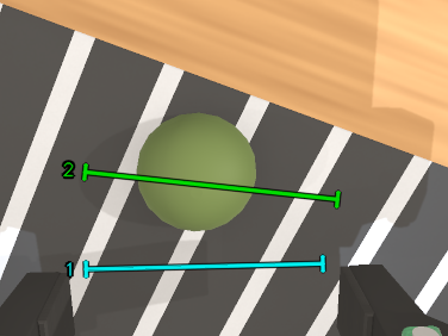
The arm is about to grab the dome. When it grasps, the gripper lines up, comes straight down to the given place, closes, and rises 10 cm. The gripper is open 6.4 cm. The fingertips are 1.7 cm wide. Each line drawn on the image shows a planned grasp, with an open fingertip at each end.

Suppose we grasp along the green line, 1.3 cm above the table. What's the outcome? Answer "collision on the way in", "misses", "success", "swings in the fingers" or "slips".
slips
